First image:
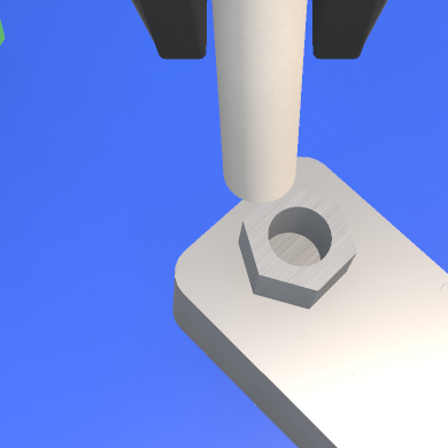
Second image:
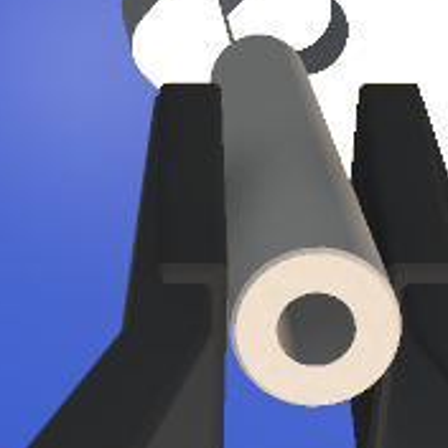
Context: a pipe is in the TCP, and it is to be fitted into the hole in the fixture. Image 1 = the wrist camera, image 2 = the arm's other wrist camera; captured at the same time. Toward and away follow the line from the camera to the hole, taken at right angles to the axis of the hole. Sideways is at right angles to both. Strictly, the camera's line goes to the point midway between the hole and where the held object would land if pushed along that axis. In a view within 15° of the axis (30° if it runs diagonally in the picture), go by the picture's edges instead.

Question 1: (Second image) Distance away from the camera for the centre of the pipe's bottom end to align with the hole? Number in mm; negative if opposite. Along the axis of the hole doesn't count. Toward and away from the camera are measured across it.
+5.8
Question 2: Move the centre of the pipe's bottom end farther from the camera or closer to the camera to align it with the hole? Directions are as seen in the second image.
farther
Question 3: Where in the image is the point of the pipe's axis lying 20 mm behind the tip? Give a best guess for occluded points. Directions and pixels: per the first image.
[259, 94]
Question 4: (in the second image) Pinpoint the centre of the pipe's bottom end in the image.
[258, 81]
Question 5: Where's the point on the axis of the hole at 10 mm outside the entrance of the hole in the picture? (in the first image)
[308, 213]
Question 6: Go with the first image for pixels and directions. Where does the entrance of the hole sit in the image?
[300, 236]
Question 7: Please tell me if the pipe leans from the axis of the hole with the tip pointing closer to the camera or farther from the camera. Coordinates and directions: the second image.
farther
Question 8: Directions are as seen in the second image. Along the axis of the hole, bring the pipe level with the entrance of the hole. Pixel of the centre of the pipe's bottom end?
[231, 31]
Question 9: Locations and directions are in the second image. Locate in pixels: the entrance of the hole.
[305, 33]
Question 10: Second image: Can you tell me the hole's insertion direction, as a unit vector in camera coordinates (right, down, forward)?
[-0.11, -0.38, 0.92]
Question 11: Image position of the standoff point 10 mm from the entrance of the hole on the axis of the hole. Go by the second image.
[319, 53]
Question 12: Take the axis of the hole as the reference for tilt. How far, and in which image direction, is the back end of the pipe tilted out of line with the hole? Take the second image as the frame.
3° to the left
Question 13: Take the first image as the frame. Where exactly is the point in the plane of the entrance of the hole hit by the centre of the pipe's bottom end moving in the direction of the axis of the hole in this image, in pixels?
[245, 231]
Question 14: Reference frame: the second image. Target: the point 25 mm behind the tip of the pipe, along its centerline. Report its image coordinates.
[269, 130]
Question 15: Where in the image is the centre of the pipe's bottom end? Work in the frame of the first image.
[259, 171]
